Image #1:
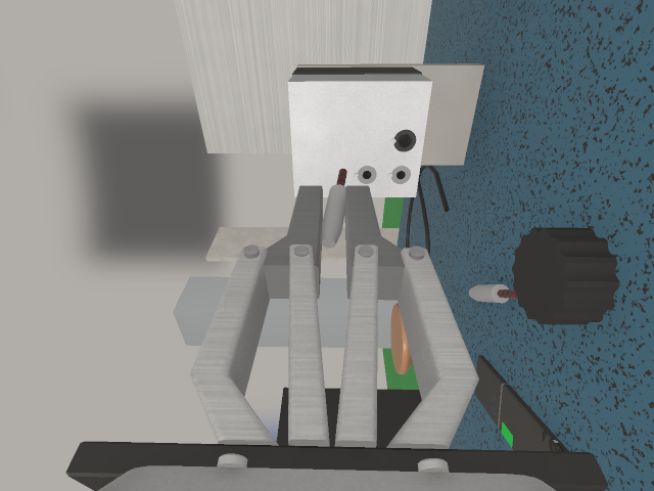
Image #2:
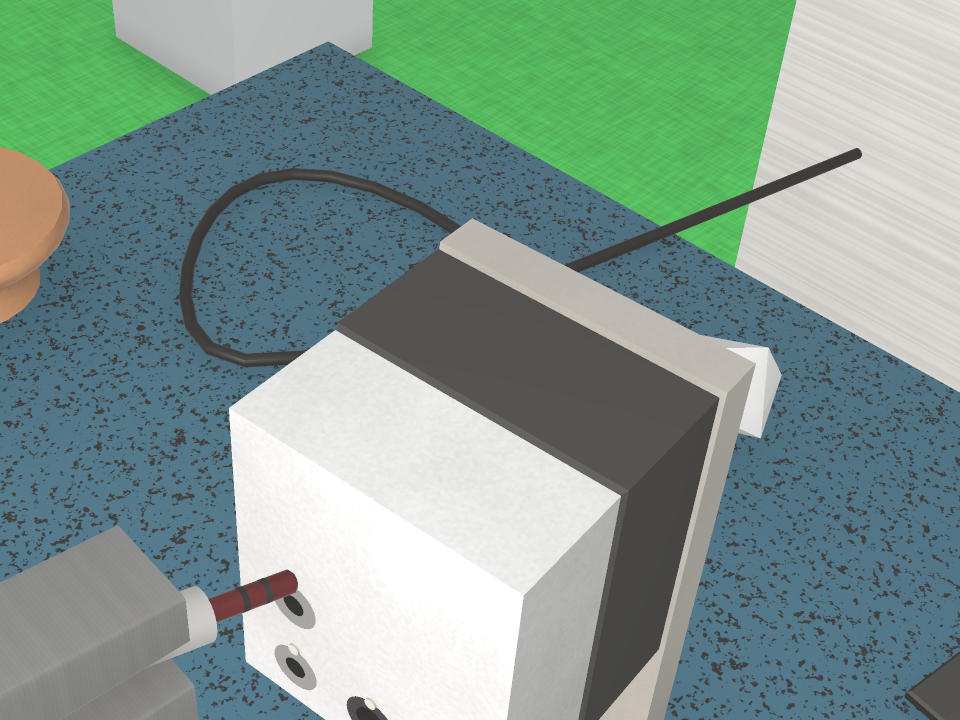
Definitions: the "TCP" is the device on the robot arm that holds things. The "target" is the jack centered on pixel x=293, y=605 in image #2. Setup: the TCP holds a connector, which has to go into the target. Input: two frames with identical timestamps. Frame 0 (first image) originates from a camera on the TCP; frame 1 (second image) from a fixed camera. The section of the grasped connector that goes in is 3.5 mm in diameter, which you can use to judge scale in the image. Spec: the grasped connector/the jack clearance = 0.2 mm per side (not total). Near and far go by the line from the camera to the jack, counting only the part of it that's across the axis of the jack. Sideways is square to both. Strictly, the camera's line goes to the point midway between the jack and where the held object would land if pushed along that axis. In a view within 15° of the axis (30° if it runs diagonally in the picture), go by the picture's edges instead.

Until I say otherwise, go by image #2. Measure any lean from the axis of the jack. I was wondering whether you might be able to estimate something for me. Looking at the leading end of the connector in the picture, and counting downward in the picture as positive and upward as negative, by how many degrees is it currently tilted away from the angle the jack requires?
+19°
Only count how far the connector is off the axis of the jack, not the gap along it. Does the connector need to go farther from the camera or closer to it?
Farther from the camera, by 10.7 mm.
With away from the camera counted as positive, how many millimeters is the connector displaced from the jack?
-10.7 mm
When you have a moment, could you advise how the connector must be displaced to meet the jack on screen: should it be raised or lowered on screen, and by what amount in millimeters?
Lowered, 2.7 mm
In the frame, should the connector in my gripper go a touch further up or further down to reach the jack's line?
down
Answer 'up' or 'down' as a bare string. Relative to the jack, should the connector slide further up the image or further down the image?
down
